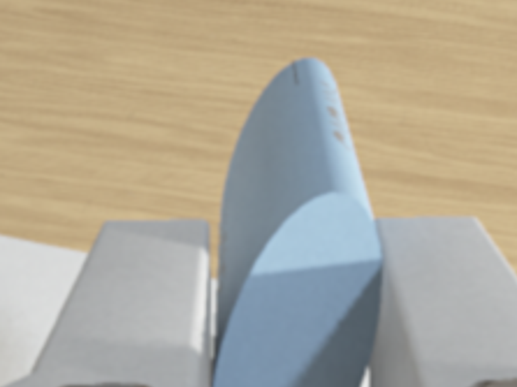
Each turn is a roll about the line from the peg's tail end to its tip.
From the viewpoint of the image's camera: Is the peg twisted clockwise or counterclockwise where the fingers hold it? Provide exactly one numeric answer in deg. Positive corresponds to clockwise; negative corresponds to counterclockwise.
16
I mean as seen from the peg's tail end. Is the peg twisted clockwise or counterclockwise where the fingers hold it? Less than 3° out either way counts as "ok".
Clockwise
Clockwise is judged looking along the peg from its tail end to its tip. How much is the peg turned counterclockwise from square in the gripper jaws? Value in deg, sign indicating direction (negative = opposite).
-16
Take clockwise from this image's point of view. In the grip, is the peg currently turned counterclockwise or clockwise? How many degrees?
16° clockwise
